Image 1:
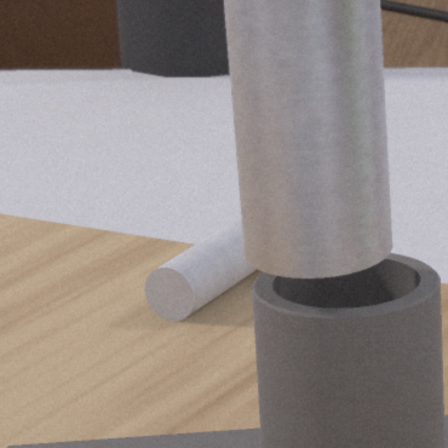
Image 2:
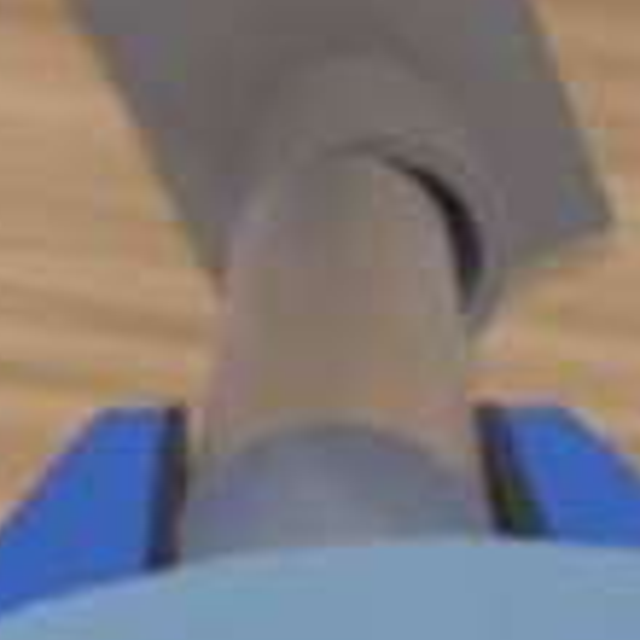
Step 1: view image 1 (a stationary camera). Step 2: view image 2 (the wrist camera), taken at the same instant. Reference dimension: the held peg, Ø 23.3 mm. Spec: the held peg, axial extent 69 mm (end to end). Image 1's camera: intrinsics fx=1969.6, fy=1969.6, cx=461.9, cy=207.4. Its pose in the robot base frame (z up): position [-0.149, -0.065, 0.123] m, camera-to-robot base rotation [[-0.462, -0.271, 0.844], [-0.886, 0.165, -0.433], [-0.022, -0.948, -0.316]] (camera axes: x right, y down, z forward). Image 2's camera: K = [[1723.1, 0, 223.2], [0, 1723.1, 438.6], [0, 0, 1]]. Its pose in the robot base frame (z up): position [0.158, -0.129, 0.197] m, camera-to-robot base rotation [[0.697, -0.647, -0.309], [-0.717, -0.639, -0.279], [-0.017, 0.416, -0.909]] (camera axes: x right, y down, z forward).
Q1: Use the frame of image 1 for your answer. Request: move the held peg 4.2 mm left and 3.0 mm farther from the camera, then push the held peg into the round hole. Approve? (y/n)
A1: No. That move goes the wrong way. Swing the held peg's tail end 2.8 degrees farther from the camera, pivoting on its tip. Move the held peg 4.2 mm right and 3.0 mm farther from the camera. Then guide it straight in.
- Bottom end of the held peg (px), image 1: [318, 248]
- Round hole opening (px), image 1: [346, 281]
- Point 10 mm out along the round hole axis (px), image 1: [343, 222]
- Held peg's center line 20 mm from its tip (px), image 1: [310, 128]
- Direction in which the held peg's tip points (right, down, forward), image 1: [0.03, 0.93, 0.36]
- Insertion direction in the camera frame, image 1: [0.02, 0.95, 0.32]
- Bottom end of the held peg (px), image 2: [341, 259]
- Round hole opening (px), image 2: [377, 263]
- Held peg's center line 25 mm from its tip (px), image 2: [339, 345]
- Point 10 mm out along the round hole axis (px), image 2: [382, 293]
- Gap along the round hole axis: 6.8 mm
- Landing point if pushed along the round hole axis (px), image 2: [338, 240]
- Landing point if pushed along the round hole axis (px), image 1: [320, 289]
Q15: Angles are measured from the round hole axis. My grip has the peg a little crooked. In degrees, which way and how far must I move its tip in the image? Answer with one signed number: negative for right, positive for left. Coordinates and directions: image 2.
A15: 2.9°
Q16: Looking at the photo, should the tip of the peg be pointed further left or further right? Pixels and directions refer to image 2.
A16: It should be pointed further left.
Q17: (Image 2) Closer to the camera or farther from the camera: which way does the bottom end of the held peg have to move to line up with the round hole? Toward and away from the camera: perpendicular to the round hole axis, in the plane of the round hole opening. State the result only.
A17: Farther
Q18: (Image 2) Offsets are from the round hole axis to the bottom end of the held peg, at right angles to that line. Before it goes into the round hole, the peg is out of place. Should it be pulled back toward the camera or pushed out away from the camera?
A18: Pushed out
